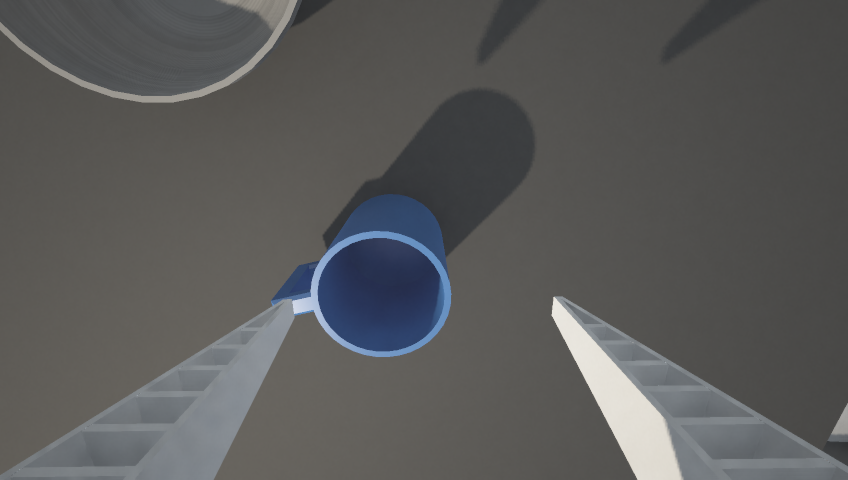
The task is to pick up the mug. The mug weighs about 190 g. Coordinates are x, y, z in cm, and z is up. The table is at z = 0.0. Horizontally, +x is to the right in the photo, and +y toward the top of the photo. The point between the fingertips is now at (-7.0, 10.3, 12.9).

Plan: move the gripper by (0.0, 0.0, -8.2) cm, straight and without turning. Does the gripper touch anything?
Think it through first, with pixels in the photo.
Path of the gripper's tip: (423, 307) to (422, 239)
Height above the table: 12.9 cm to 4.6 cm
After 4.5 cm, a finger hits the mug at (321, 271).
Answer: Yes

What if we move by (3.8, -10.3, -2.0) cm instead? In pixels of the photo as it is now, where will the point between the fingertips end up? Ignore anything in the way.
(495, 459)

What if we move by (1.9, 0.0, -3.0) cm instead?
(463, 275)

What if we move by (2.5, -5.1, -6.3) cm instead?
(464, 331)
